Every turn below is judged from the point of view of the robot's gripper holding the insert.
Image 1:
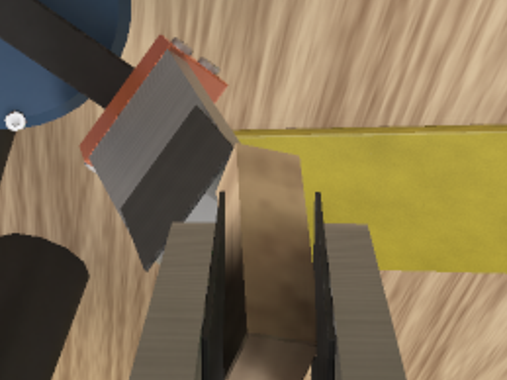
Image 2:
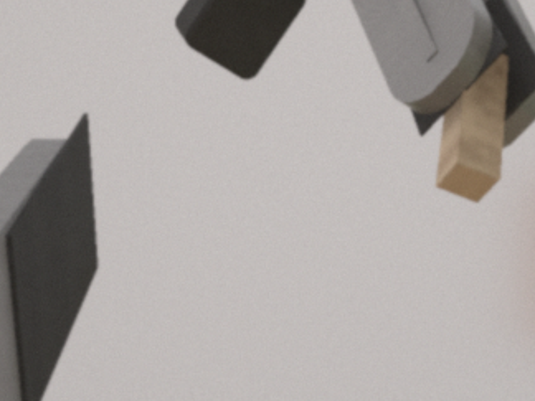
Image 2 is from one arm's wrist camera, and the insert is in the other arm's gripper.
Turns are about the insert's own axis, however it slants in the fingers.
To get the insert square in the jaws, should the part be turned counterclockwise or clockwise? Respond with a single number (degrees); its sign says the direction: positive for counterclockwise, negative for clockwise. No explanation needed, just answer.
17.8
